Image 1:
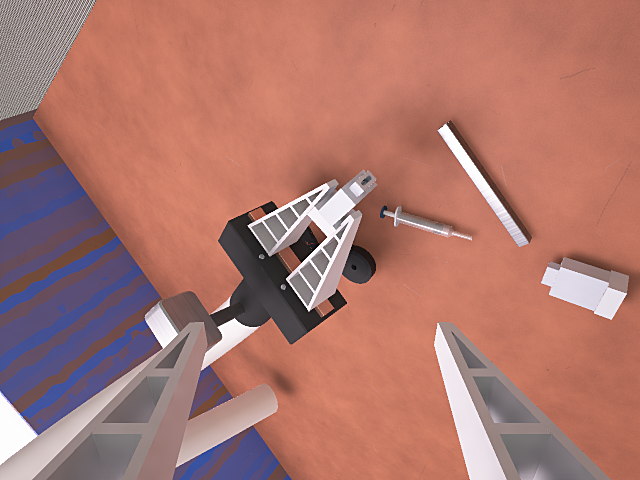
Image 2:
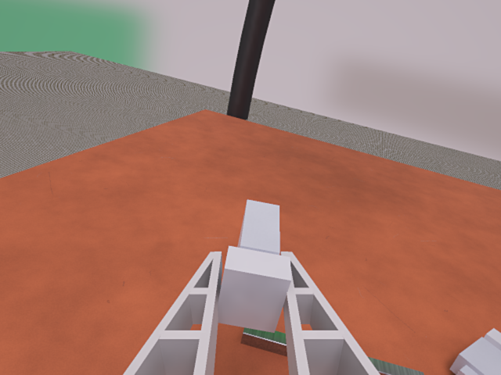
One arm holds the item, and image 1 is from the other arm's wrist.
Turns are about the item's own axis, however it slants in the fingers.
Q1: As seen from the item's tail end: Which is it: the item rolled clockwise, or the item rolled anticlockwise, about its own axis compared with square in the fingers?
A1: Clockwise

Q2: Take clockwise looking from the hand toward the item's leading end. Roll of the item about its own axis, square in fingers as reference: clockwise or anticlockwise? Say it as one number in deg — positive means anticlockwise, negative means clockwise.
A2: -10

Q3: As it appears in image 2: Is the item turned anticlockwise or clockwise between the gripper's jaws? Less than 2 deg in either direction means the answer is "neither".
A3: Clockwise

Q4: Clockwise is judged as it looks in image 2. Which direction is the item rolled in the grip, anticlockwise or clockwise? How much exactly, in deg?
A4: 10 deg clockwise

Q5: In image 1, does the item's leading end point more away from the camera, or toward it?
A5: Toward
